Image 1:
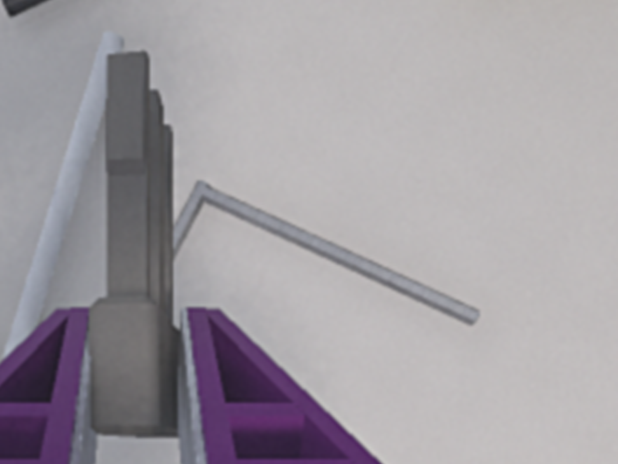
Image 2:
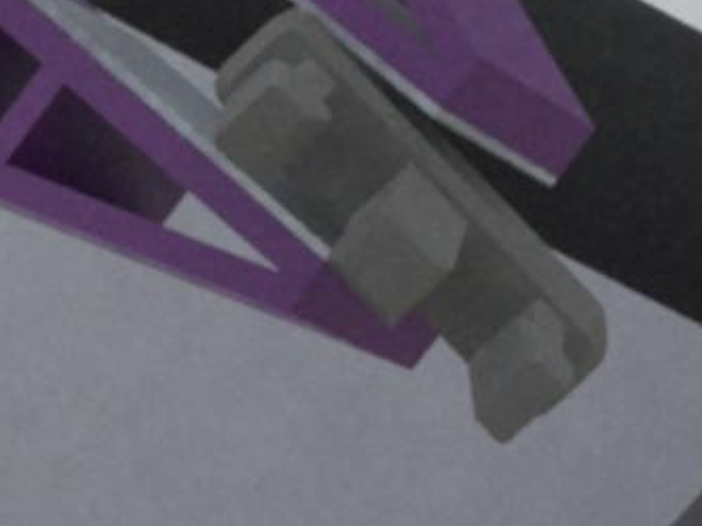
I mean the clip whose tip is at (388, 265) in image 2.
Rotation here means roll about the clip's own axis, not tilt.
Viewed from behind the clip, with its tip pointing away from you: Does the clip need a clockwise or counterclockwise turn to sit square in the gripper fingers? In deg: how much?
clockwise, 10°
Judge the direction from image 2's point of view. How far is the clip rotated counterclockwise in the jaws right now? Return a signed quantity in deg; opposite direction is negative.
-10
